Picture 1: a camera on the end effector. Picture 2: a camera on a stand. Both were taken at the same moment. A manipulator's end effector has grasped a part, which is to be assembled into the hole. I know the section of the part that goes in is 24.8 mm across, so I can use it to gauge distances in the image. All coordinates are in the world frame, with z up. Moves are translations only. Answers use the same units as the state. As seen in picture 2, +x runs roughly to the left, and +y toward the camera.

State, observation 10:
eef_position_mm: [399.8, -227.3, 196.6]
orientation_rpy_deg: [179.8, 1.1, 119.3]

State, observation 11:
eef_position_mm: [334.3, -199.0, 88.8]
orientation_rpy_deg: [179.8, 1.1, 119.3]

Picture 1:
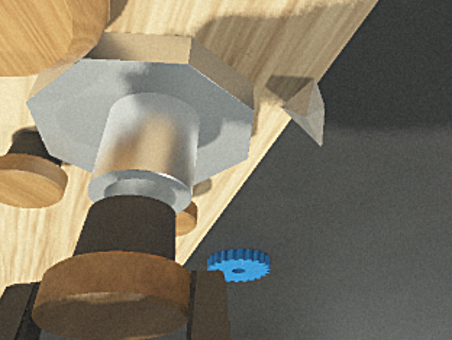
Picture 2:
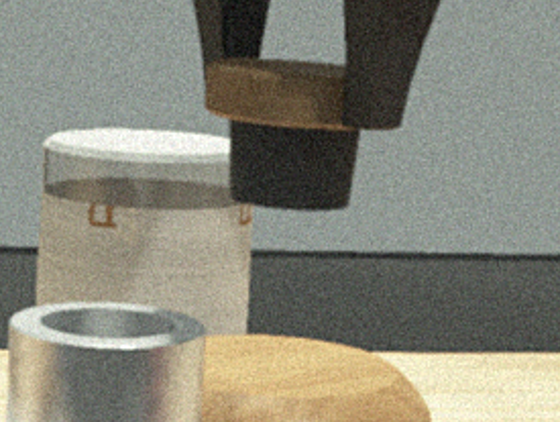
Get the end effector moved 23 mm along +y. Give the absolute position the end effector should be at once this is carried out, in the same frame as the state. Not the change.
[334.3, -176.0, 88.8]
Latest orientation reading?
[179.8, 1.1, 119.3]
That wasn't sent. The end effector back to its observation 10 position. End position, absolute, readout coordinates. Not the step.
[399.8, -227.3, 196.6]
